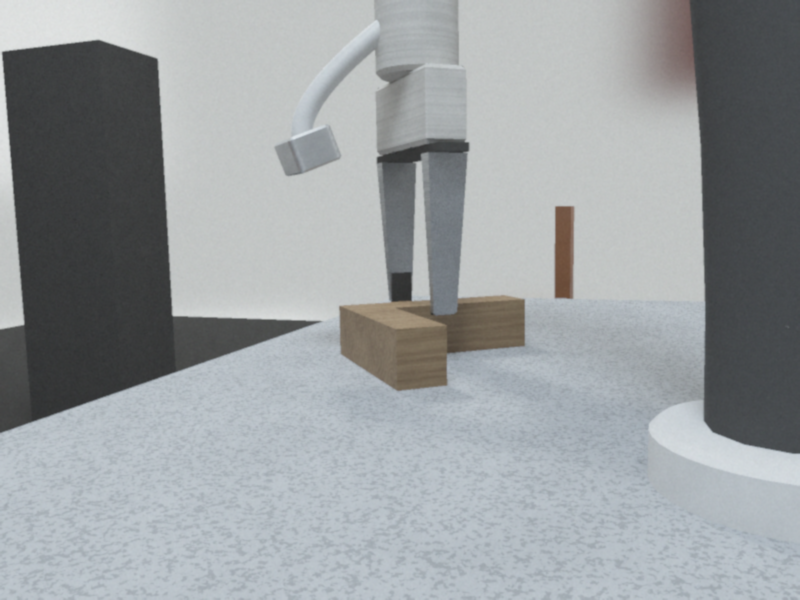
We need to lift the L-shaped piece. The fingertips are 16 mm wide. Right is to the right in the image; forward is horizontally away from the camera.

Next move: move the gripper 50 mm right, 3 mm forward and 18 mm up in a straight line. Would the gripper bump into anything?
No
